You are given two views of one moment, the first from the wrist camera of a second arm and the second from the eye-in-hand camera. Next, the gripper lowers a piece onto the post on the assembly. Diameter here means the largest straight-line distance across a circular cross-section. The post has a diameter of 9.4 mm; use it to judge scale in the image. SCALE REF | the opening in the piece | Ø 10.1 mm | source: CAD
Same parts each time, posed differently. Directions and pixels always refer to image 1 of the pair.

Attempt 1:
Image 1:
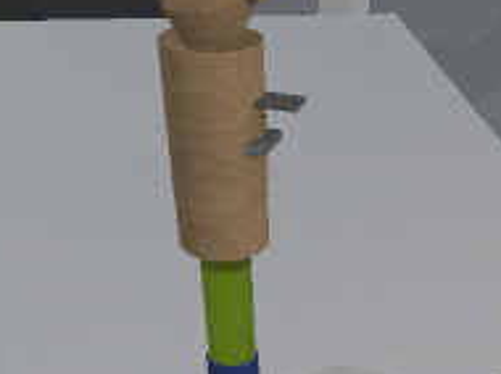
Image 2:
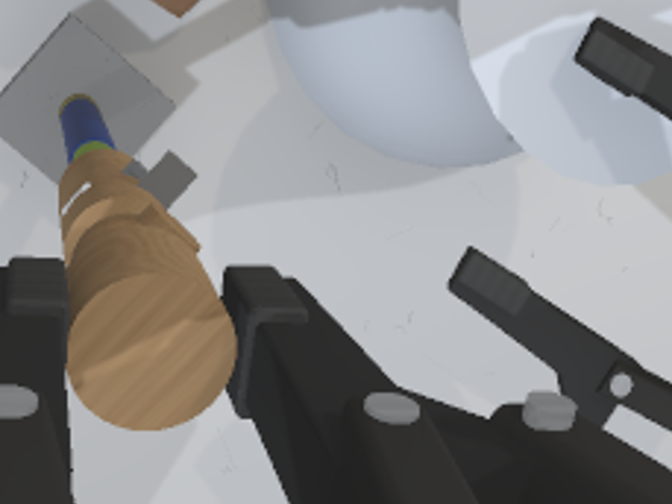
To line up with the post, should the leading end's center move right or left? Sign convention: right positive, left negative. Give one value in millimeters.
0
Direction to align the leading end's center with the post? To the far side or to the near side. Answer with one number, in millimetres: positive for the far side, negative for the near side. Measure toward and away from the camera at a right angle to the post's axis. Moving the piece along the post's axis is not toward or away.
0
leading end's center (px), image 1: [224, 241]

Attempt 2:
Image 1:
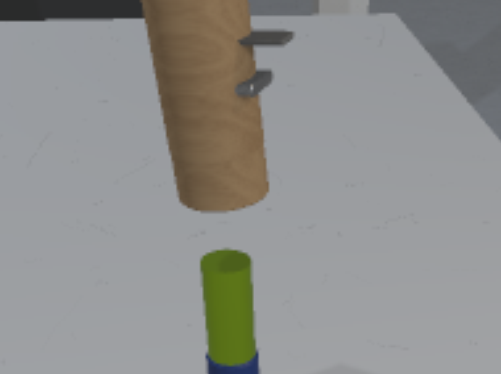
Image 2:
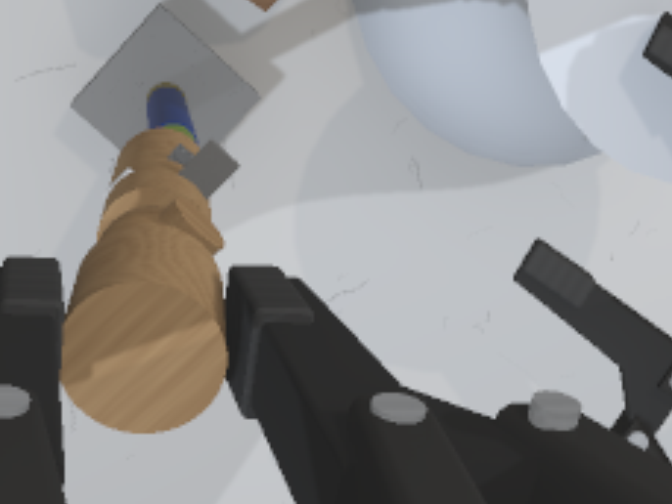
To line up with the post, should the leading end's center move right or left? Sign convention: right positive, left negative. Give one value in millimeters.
-1
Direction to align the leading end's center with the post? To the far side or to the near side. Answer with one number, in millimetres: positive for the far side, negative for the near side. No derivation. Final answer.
-3
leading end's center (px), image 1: [224, 194]

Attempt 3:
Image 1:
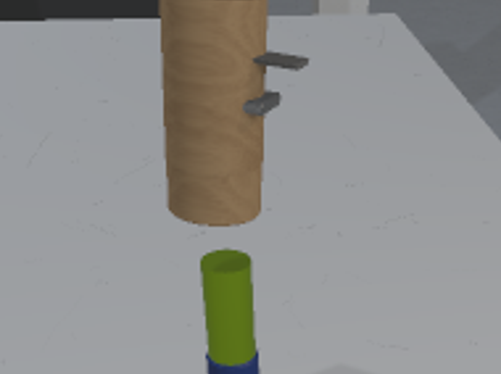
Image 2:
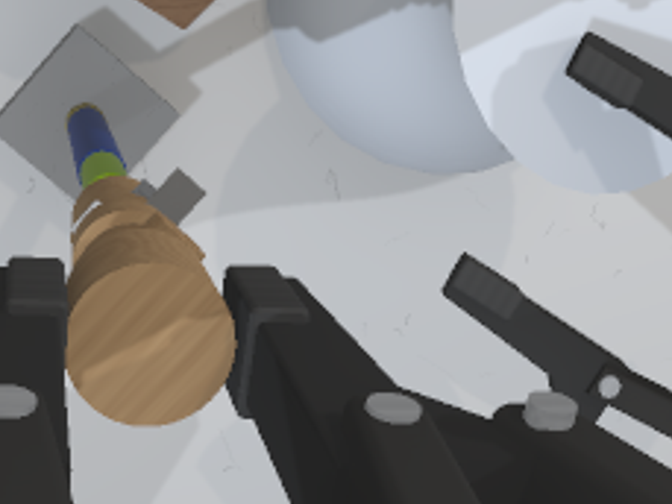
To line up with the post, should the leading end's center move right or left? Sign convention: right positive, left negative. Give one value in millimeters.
1
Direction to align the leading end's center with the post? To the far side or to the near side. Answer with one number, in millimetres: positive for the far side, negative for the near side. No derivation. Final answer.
1
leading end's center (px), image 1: [214, 209]

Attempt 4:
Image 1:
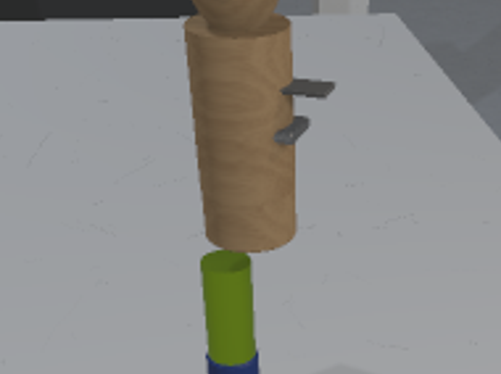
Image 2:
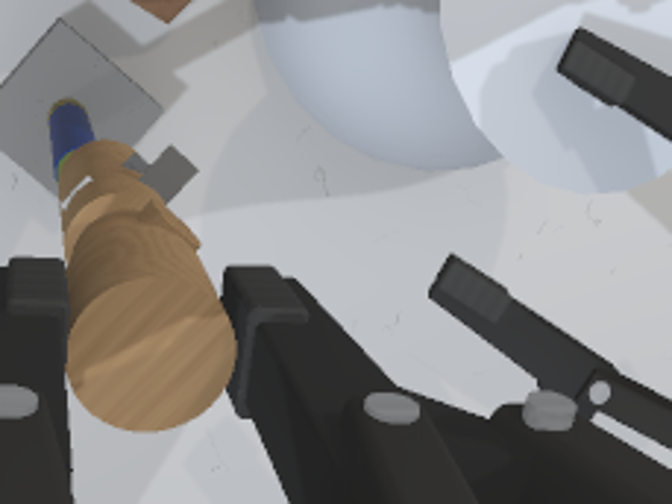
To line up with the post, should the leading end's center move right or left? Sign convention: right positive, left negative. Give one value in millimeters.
-5
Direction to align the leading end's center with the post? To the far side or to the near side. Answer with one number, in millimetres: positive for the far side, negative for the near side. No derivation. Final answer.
2
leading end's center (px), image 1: [251, 232]
